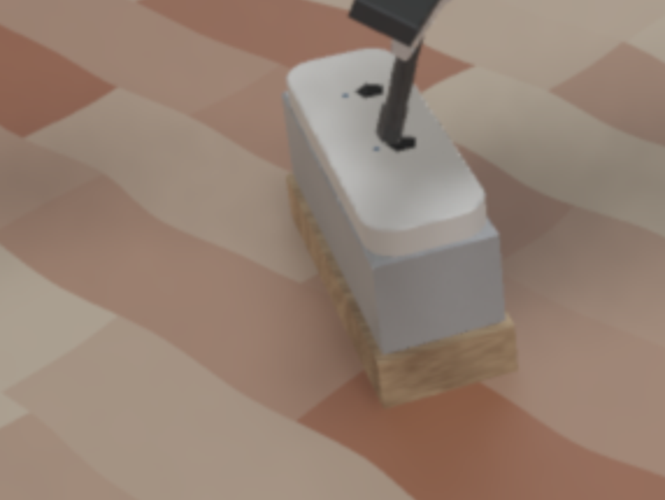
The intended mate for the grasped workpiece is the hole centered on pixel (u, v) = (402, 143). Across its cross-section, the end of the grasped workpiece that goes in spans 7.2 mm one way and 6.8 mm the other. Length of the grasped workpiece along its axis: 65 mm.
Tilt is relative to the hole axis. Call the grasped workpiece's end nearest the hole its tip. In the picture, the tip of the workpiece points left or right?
left
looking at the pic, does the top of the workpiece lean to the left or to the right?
right
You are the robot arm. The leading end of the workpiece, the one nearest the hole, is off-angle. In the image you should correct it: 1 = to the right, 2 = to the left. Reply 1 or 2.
1
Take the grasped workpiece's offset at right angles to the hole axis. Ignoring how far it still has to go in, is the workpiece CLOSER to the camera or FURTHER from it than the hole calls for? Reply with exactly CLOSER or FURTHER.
CLOSER
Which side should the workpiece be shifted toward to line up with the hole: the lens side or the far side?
the far side
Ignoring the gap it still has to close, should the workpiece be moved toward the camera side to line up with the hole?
No
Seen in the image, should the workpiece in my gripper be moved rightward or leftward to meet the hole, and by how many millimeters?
Rightward, 3.3 mm
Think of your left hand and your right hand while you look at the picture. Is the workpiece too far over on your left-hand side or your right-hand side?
It's too far over on the left-hand side.
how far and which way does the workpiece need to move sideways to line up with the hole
3.3 mm right
